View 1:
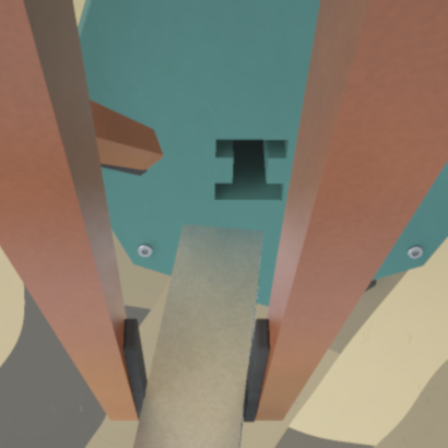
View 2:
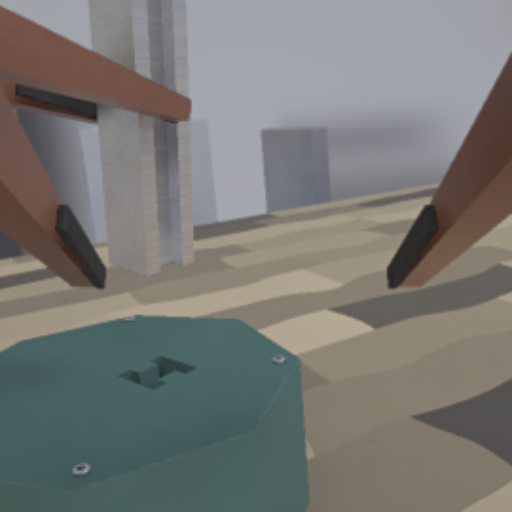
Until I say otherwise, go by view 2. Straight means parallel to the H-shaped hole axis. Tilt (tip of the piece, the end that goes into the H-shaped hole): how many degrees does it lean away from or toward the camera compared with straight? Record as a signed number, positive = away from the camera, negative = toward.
6°
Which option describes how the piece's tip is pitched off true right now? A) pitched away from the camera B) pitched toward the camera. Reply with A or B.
A
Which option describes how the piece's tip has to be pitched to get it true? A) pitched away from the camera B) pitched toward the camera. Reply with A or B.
B
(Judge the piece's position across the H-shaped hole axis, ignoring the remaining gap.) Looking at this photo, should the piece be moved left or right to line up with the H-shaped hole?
It should be moved left.
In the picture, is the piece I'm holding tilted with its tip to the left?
Yes
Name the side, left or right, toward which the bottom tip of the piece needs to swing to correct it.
right
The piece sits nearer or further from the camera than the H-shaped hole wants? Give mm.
Nearer, 9 mm.
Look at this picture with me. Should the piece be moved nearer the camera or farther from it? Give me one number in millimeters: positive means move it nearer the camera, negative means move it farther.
-9 mm
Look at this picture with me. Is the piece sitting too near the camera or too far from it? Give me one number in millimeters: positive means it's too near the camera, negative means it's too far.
+9 mm
